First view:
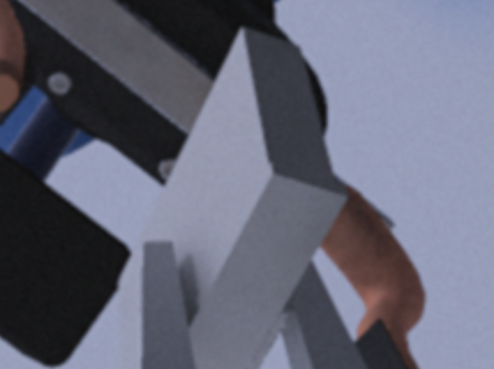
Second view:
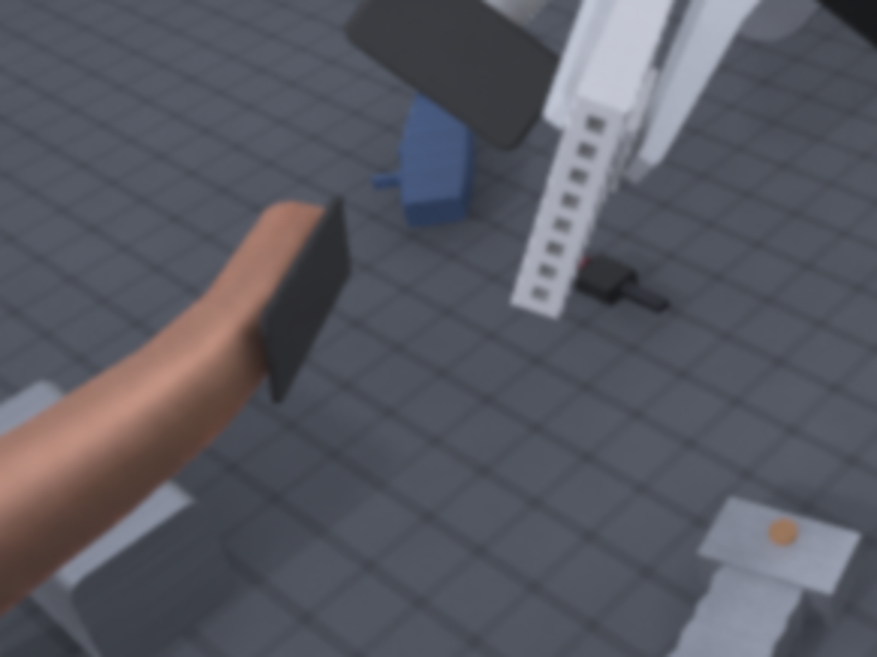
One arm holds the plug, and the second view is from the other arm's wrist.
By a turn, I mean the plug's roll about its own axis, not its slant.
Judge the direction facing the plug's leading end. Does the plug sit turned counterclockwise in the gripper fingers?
yes
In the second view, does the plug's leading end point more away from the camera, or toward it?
toward
